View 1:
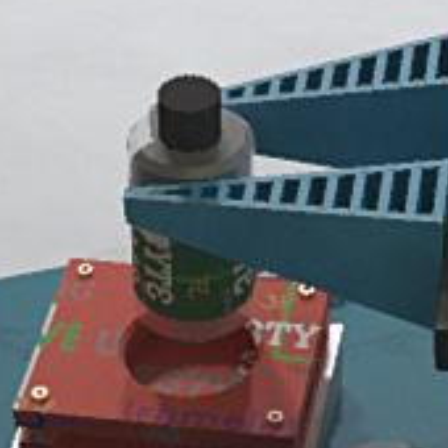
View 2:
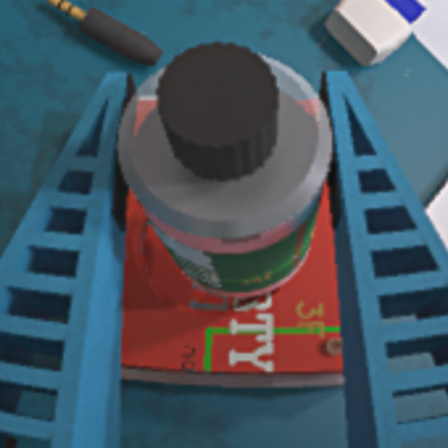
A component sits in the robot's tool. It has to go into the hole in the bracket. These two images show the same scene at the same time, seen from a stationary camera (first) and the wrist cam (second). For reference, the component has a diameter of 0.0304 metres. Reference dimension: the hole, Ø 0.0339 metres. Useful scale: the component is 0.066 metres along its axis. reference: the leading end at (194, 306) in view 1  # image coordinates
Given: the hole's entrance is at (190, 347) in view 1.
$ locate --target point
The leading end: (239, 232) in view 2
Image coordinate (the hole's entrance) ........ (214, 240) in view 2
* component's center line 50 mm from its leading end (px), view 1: (190, 148)
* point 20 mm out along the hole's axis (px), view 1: (187, 285)
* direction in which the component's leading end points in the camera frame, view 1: [0.00, 0.78, 0.62]
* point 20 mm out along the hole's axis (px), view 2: (208, 214)
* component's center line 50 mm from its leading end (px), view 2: (224, 143)
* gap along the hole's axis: 8.6 mm
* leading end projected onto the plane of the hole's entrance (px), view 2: (240, 242)
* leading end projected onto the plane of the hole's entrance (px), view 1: (196, 332)
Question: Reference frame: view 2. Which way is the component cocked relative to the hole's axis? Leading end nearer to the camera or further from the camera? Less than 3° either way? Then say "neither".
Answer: neither
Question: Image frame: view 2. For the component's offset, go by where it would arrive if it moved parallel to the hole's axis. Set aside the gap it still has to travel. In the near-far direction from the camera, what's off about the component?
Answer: It's too near the camera.
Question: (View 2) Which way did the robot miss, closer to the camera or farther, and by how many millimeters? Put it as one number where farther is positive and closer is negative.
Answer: -1.3 mm
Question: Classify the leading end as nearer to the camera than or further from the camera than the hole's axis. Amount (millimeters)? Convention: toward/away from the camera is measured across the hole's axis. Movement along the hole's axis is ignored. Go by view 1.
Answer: further, 5.7 mm
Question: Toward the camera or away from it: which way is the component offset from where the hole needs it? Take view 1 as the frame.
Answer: Away
